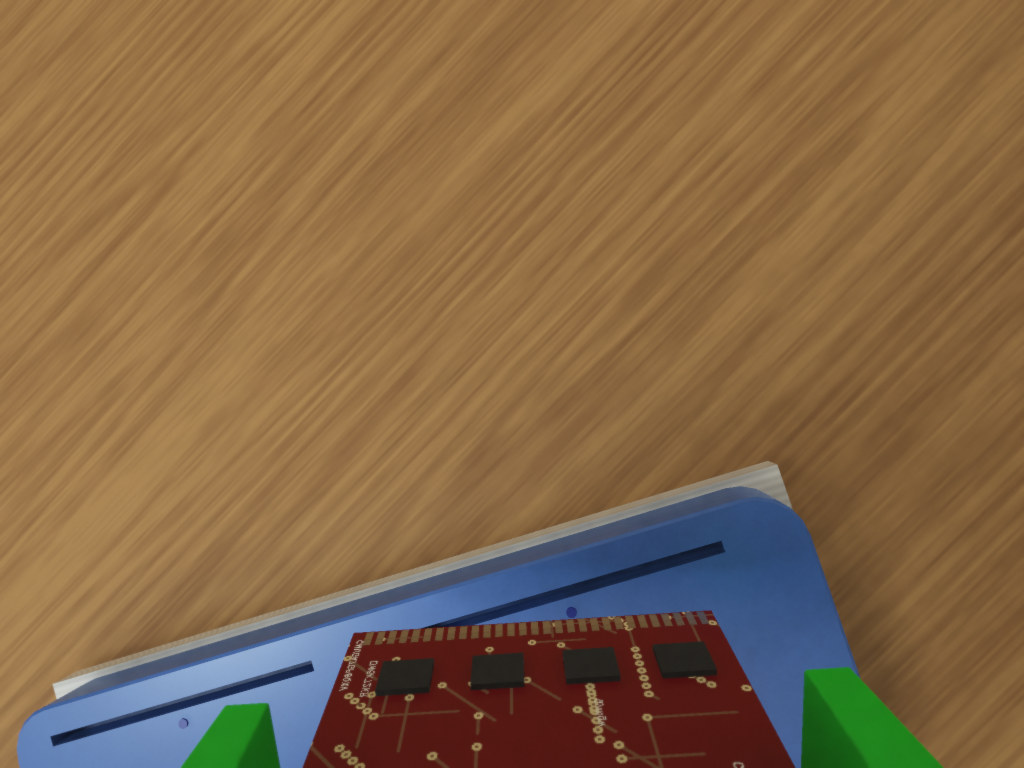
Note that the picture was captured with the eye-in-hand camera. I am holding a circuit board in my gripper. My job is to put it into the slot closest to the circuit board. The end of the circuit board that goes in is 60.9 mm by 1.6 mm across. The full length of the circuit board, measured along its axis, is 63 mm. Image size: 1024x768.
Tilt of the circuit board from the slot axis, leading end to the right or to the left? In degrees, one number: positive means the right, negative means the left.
-10
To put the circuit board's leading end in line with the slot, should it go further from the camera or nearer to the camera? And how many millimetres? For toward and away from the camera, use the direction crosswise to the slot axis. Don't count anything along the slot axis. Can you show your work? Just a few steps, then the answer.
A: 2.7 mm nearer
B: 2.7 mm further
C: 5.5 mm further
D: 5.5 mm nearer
Leading end at (531, 625), slot at (565, 592)
Gap along the axis ≈ 14.3 mm
Pushed straight in, it lands at (539, 599)
Its miss has a component of 13.8 px further from the camera
Scale that way ≈ 5.19 px/mm
Offset = 13.8 / 5.19 = 2.7 mm
Final answer: A
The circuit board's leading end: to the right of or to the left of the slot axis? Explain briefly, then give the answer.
Leading end at (531, 625), slot at (565, 592)
Gap along the axis ≈ 14.3 mm
Pushed straight in, it lands at (539, 599)
Its miss has a component of 23.8 px to the left
Scale that way ≈ 5.28 px/mm
Offset = 23.8 / 5.28 = 4.5 mm
Final answer: Left
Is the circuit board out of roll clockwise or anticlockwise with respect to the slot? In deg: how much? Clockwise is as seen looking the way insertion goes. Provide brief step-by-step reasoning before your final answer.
Across its leading end, its midline runs from (360, 635) to (704, 614)
Matched to the slot, that would run from (371, 674) to (698, 573)
So it's rolled about 15° clockwise
Final answer: Clockwise, 15°
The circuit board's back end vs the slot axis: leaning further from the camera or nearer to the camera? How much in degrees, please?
Further, 12°
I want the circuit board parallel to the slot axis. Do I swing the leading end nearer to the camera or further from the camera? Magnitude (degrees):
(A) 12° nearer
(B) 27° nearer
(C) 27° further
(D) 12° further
D
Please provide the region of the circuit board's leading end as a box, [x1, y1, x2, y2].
[359, 609, 704, 640]
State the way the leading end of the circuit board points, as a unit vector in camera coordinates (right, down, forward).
[0.00, -0.23, 0.97]
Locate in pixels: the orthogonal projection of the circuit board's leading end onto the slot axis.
(560, 617)
